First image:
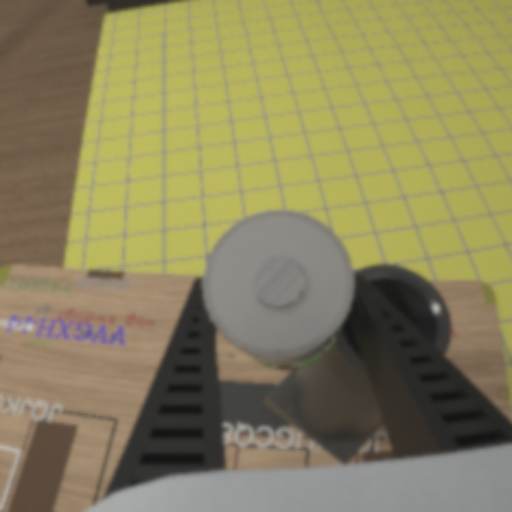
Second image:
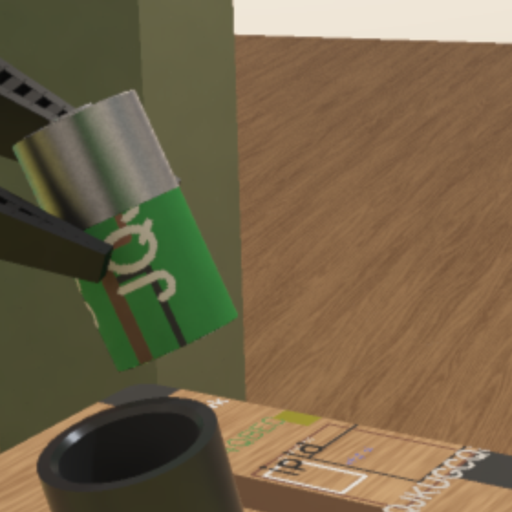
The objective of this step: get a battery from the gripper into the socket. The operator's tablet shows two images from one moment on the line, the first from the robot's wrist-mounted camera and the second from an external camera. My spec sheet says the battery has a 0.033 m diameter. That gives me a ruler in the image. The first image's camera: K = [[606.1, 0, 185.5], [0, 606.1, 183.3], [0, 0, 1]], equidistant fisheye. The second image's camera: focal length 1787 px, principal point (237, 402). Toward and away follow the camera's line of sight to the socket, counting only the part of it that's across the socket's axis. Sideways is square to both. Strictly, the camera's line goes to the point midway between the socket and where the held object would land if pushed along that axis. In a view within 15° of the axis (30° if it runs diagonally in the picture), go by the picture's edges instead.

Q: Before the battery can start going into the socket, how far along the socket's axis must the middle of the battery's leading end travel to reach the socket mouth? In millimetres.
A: 6.7 mm
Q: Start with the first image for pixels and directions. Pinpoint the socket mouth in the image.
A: (392, 320)
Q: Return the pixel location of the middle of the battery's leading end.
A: (287, 318)
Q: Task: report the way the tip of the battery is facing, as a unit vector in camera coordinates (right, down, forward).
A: [0.19, 0.34, 0.92]
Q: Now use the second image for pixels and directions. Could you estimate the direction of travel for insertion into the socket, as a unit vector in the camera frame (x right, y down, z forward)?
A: [0.24, 0.87, 0.42]
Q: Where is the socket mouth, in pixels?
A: (126, 442)
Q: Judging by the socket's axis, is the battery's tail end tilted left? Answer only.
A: yes
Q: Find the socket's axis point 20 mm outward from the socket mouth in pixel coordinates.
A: (102, 366)
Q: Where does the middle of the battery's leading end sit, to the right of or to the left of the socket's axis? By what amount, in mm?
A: 18.7 mm right
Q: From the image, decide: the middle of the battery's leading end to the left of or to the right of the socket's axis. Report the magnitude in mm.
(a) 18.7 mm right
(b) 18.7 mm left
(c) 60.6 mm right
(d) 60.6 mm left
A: a
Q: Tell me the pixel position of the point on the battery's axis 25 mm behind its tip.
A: (135, 252)
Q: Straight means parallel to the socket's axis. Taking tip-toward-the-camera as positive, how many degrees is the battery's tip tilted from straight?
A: 19 degrees
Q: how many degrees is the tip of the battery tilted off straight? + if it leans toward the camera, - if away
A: +19°
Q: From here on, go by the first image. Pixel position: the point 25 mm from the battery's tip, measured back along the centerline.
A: (284, 306)
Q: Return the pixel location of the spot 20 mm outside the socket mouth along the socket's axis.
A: (410, 292)
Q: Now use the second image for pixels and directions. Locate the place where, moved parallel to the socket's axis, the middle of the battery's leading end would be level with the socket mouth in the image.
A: (185, 368)
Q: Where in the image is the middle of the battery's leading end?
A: (178, 344)
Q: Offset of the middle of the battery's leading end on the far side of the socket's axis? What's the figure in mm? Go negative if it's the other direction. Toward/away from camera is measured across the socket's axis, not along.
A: 31.7
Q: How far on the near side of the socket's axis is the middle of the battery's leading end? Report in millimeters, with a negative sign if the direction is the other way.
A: -31.7
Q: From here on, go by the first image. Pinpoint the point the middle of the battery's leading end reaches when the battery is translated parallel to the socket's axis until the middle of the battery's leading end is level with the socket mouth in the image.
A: (284, 326)
